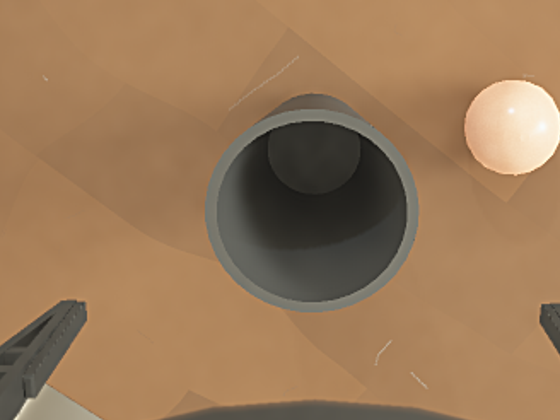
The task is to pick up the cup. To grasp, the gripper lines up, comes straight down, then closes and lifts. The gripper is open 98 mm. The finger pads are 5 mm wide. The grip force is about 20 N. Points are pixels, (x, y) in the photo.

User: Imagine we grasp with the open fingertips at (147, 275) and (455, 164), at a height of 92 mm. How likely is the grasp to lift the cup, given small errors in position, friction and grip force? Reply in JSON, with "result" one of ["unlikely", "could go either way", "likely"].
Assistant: {"result": "unlikely"}
